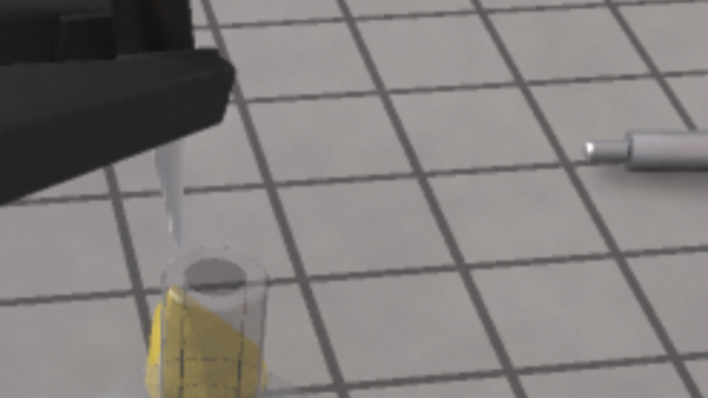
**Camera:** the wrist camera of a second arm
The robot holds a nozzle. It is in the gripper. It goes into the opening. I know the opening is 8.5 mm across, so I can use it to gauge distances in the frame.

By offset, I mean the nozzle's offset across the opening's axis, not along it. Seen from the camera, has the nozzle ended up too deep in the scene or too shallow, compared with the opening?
Too deep
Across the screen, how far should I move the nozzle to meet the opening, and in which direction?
5 mm to the right
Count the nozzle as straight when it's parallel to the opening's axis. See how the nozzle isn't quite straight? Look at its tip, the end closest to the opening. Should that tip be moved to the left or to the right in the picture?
Left
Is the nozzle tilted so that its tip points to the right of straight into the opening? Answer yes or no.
yes
